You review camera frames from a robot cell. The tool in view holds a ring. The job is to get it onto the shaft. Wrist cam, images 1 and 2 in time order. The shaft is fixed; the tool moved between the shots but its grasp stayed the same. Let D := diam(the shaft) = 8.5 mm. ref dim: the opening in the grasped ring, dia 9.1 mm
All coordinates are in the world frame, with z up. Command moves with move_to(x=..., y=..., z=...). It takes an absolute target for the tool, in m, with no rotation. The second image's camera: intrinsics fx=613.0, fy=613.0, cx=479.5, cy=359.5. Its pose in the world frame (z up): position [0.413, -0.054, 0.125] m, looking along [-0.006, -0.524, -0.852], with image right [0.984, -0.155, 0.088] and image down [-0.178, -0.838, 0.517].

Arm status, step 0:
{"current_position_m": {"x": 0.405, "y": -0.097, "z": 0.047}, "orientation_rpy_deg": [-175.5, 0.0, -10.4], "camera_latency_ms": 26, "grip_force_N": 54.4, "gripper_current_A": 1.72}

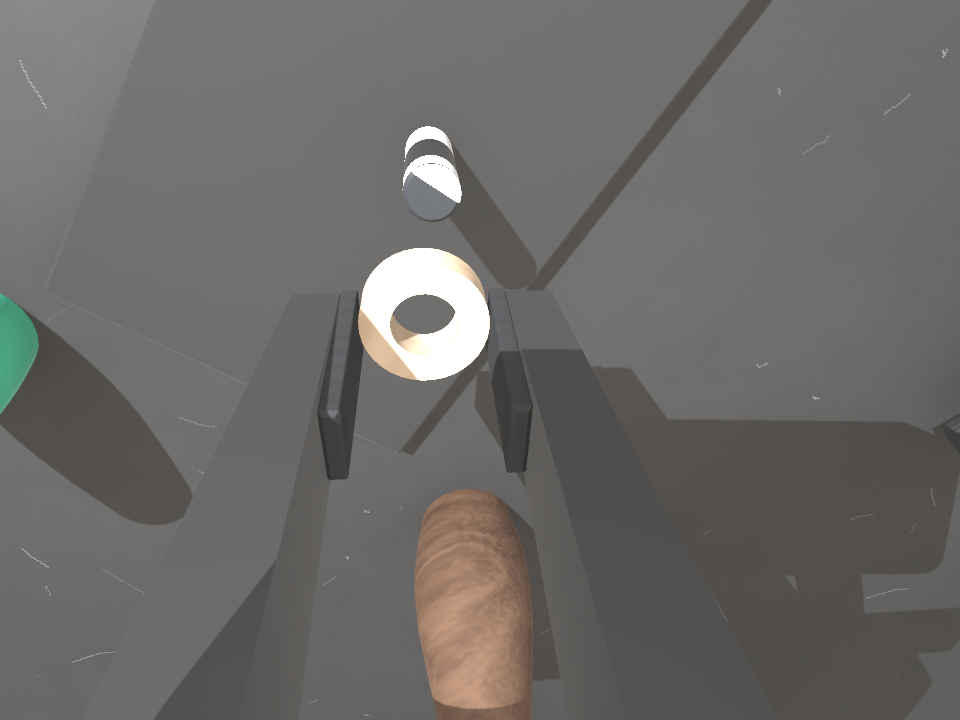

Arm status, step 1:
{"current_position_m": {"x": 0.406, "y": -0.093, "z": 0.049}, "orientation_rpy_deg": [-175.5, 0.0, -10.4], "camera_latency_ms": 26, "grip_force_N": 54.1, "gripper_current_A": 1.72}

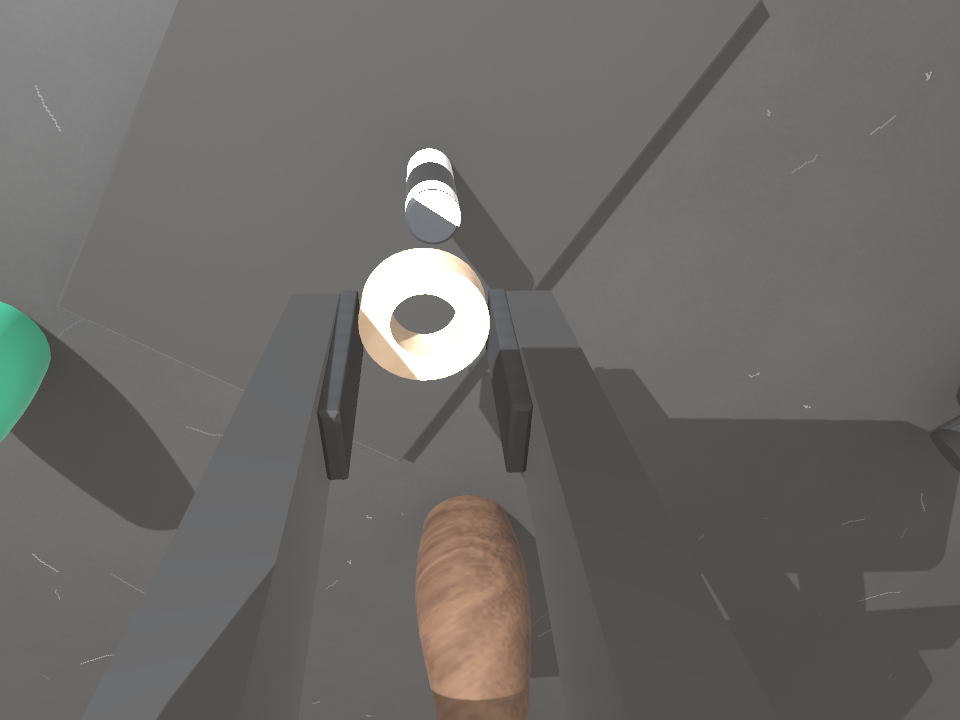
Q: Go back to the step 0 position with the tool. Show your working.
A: Now at {"x": 0.406, "y": -0.093, "z": 0.049}
Move by {"x": -0.001, "y": -0.004, "z": -0.002}
x: 0.406 - 0.001 = 0.405
y: -0.093 - 0.004 = -0.097
z: 0.049 - 0.002 = 0.047
=> move_to(x=0.405, y=-0.097, z=0.047)
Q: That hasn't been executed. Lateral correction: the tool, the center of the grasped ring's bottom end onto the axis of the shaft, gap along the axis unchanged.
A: move_to(x=0.409, y=-0.085, z=0.049)
